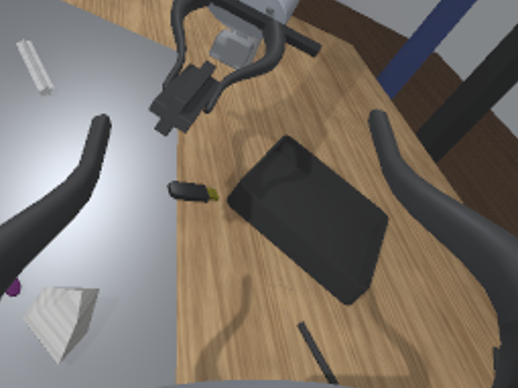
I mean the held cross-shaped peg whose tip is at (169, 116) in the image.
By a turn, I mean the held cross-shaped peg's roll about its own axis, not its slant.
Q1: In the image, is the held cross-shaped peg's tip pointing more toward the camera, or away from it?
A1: toward
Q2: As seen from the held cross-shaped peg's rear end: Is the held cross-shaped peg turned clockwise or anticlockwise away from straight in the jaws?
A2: anticlockwise
